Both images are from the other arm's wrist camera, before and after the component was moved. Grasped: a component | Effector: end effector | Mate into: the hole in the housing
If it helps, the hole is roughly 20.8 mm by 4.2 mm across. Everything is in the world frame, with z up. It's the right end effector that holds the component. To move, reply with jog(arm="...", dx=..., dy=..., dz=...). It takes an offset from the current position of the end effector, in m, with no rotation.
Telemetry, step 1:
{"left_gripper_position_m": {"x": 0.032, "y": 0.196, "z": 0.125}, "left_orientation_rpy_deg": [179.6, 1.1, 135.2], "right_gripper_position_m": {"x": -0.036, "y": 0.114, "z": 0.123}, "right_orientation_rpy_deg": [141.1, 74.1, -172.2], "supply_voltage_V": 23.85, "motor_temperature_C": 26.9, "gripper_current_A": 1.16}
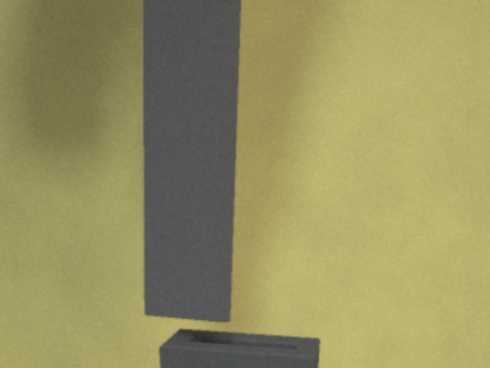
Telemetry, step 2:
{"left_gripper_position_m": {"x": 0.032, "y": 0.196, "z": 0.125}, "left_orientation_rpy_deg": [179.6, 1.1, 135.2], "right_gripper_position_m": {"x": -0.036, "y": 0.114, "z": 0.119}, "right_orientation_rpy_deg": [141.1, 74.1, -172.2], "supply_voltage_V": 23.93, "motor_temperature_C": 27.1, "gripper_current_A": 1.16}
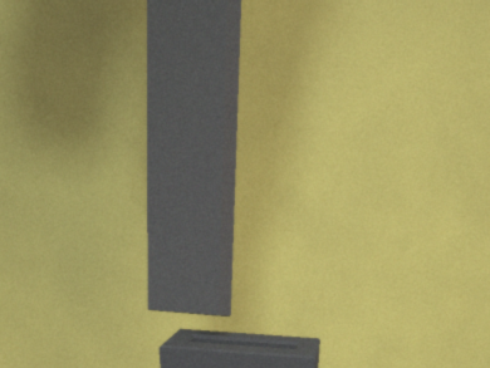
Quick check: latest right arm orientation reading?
[141.1, 74.1, -172.2]
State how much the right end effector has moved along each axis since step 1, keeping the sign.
{"x": 0.000, "y": 0.000, "z": -0.004}
